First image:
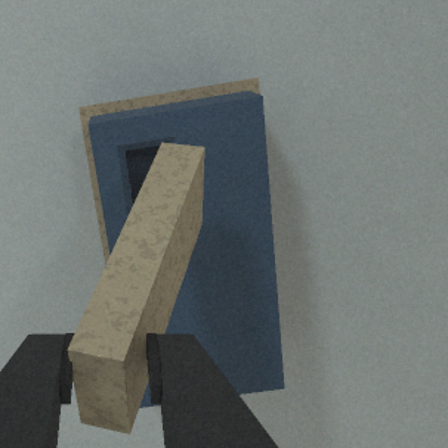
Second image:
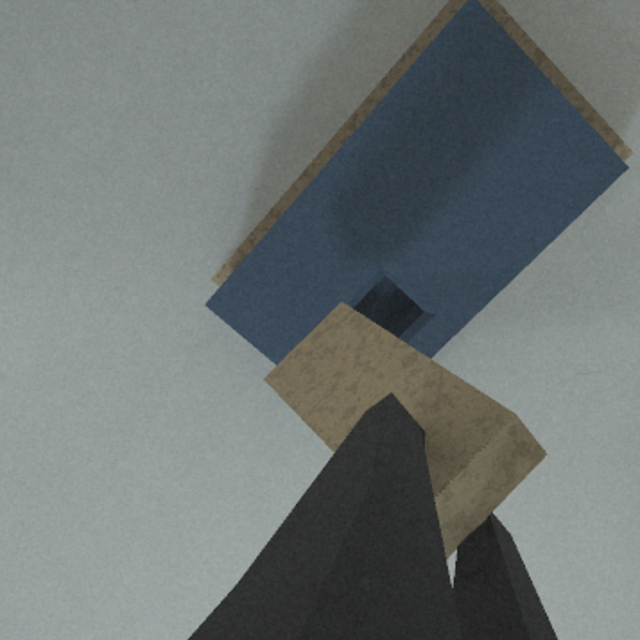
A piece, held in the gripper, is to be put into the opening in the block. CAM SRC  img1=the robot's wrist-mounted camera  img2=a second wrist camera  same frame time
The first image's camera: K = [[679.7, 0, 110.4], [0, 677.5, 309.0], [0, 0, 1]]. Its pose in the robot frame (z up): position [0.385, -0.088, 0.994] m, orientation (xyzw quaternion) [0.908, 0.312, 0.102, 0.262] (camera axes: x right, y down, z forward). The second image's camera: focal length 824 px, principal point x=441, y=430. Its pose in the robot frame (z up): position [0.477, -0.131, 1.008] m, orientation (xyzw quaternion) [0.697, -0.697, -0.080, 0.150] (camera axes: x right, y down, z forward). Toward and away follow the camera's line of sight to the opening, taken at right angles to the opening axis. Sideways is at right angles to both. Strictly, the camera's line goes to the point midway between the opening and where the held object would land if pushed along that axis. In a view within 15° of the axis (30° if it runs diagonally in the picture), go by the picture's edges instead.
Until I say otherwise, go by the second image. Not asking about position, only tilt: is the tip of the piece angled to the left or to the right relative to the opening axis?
Left

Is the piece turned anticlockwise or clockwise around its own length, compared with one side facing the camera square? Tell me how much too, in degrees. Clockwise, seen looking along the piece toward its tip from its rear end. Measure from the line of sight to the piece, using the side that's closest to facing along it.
Clockwise, 6°

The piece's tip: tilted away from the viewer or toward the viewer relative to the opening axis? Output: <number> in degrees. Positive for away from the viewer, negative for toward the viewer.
15

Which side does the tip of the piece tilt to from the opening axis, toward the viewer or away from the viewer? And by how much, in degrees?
Away, 15°

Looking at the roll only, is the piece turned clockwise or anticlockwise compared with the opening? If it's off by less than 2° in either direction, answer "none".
Clockwise
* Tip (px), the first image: x=182, y=184
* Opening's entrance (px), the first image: x=154, y=194
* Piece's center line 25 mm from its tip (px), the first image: x=155, y=255
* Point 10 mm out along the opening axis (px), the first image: x=156, y=202
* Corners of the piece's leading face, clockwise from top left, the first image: x=162, y=142, x=204, y=147, x=202, y=223, x=163, y=217
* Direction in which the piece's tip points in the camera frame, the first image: [0.30, -0.71, 0.64]
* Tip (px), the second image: x=317, y=355
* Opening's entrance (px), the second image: x=367, y=333
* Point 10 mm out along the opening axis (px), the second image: x=361, y=350
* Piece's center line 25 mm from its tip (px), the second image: x=370, y=399
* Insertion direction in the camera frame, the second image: [0.04, -0.45, 0.89]
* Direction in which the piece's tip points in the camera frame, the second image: [-0.48, -0.37, 0.79]
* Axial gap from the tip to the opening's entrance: 16.2 mm
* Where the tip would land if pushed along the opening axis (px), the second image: x=330, y=328
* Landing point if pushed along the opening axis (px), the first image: x=177, y=171

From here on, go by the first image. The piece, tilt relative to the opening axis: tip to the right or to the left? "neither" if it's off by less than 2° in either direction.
Right
